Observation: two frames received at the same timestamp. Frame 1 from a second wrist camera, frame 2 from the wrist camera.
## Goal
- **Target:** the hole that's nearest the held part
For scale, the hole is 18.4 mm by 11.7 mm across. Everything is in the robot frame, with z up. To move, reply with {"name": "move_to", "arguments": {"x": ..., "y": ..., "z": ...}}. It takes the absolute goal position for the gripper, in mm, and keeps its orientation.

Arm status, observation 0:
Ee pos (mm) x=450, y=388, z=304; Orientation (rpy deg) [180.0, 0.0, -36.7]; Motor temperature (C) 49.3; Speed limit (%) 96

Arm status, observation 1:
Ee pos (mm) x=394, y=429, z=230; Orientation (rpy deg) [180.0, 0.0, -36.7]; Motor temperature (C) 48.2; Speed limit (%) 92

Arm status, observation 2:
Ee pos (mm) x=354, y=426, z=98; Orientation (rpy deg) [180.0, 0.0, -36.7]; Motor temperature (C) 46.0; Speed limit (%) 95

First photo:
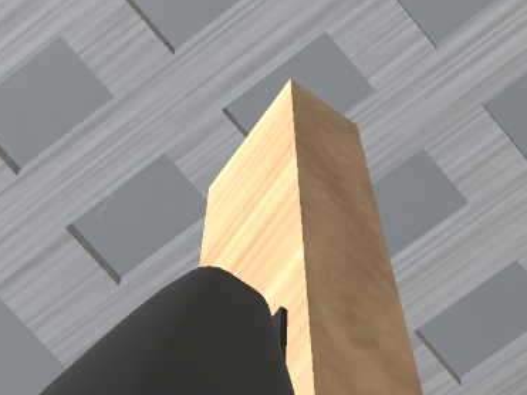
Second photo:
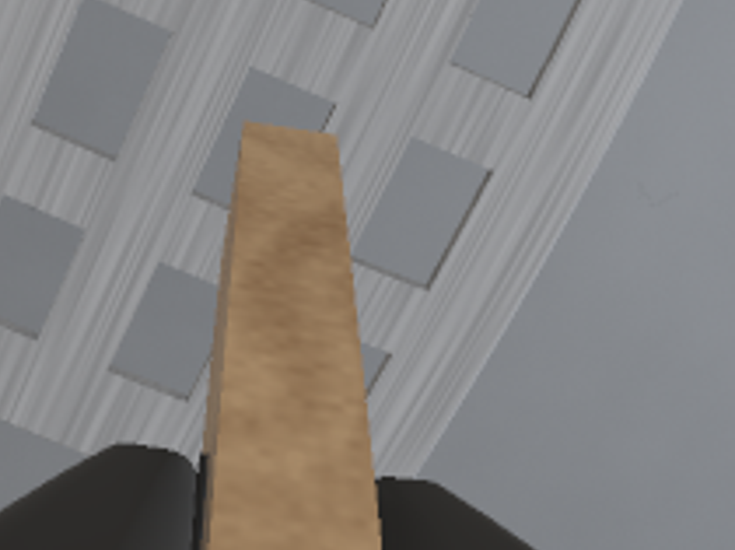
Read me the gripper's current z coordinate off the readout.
98
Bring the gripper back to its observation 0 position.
{"name": "move_to", "arguments": {"x": 450, "y": 388, "z": 304}}
